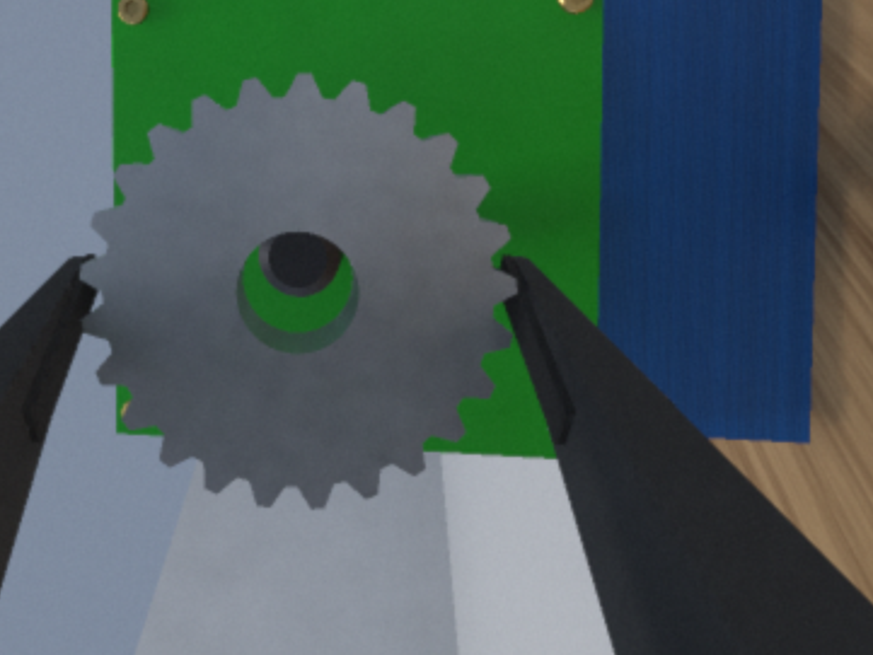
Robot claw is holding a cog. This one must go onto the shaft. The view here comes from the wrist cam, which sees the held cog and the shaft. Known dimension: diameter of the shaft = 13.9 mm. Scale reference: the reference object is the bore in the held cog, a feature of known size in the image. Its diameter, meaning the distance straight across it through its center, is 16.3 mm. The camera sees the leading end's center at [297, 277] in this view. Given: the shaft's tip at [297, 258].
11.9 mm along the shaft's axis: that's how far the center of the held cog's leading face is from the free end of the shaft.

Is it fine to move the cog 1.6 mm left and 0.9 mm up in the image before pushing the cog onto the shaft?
No. Tilt the cog's rear end 7.2° left, pivoting on its leading end. Then make that move, and slide it straight on.
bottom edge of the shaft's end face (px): [297, 287]
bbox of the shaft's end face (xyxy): [268, 228, 326, 287]
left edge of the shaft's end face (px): [268, 257]
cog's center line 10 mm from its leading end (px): [297, 290]
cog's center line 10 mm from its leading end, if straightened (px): [288, 292]
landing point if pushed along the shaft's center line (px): [307, 263]
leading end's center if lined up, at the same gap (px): [287, 271]
